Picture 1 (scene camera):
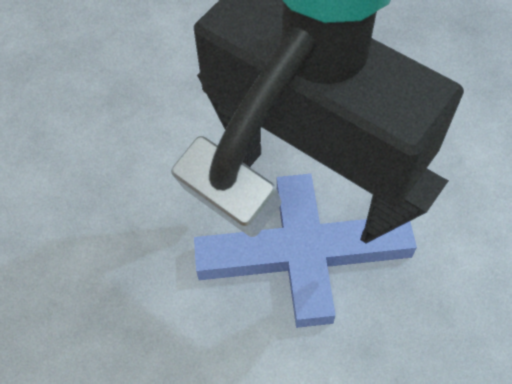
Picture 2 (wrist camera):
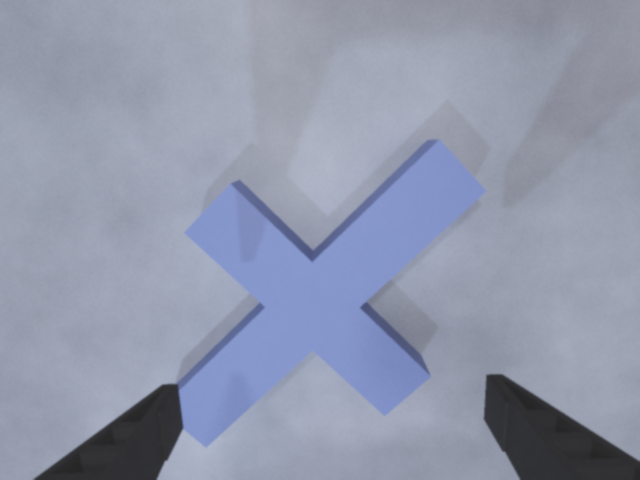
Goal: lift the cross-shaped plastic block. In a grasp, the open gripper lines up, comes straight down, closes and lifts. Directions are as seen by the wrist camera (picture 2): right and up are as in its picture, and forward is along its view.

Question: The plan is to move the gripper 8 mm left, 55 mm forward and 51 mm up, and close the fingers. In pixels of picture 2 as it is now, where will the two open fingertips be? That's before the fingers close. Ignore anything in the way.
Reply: [203, 243] and [417, 235]

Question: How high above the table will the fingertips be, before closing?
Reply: 6 mm

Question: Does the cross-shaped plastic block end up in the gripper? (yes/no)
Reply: no

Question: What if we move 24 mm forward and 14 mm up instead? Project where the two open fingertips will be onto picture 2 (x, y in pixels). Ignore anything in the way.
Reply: [202, 341] and [458, 333]

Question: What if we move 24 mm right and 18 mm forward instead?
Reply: [264, 386] and [532, 378]

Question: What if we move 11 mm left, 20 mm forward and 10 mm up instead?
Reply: [168, 356] and [431, 347]
